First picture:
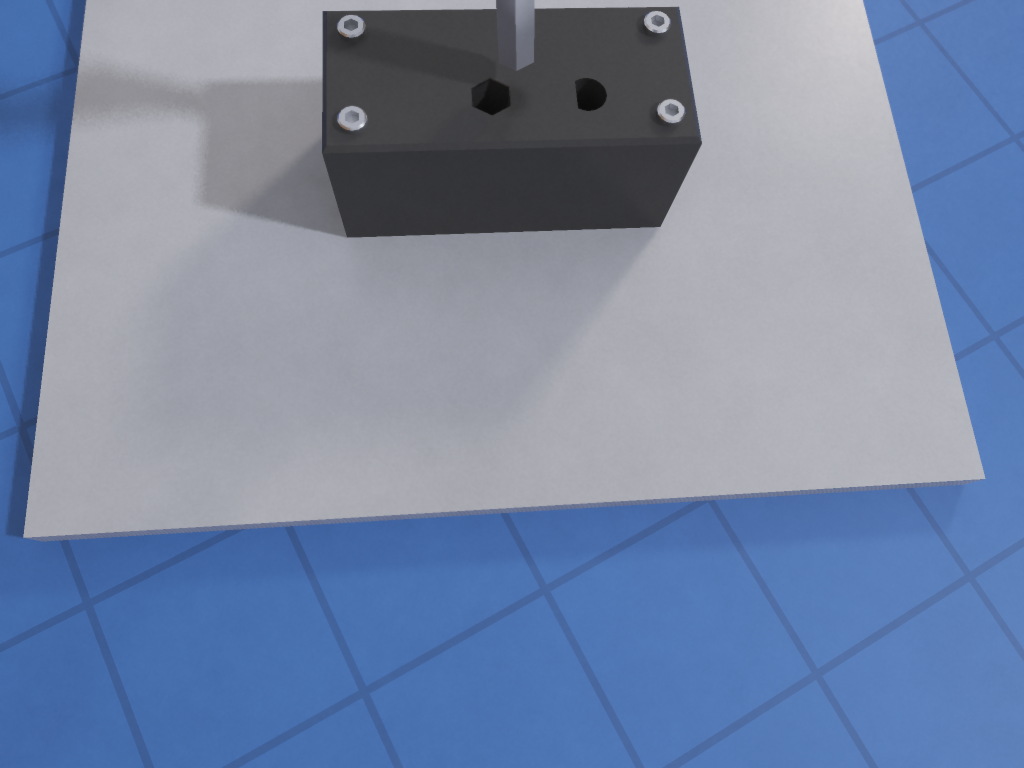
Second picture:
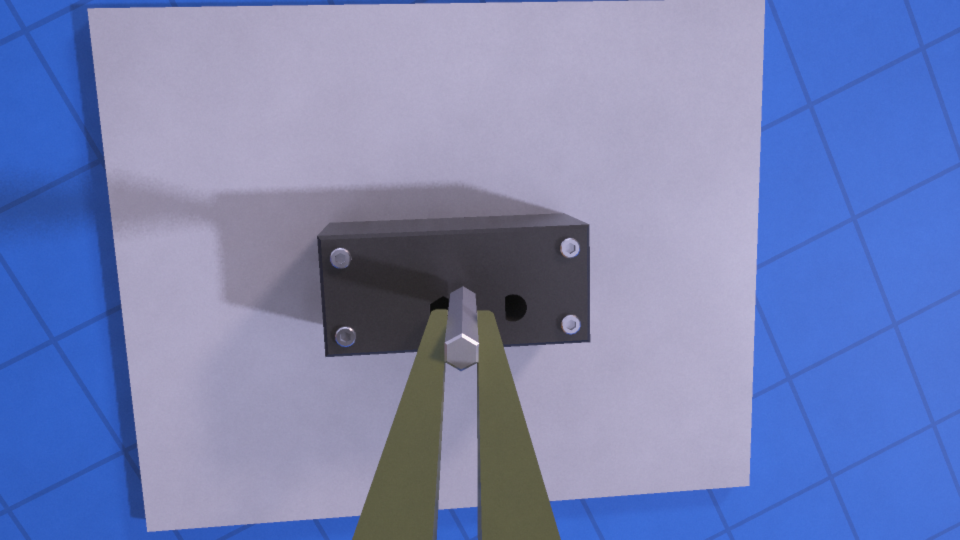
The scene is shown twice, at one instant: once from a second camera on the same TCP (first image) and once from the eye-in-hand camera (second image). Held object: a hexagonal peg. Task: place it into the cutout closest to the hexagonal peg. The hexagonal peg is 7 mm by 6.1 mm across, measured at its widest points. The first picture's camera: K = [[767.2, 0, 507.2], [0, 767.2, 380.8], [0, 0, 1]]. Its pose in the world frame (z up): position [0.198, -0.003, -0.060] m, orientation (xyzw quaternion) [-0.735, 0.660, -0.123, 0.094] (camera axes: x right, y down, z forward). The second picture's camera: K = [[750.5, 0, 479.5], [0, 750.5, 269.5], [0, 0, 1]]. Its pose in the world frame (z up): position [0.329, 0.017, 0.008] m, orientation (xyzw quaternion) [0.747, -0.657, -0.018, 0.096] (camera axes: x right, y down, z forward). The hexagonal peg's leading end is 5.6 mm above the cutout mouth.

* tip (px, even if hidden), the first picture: [516, 56]
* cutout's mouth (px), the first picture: [490, 96]
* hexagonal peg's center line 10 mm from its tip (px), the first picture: [515, 12]
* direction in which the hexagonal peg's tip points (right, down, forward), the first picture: [0.02, 0.32, 0.95]
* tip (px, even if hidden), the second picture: [462, 300]
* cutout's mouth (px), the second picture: [443, 311]
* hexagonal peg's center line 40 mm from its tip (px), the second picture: [461, 339]
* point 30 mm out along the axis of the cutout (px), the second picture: [451, 342]
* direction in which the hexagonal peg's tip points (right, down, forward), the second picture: [-0.02, -0.15, 0.99]
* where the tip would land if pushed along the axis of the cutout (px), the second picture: [461, 295]
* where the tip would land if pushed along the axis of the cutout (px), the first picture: [514, 77]
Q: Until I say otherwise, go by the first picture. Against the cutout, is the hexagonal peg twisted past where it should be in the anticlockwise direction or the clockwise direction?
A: clockwise
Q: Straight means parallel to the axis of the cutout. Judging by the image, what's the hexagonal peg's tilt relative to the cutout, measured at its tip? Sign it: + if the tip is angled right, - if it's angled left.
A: 5°
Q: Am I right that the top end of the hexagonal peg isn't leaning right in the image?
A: Yes
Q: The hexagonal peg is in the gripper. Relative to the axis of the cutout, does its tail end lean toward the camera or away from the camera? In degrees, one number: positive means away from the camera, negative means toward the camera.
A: 1
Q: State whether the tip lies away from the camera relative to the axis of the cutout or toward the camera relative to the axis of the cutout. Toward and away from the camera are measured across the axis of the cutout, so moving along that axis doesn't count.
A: away
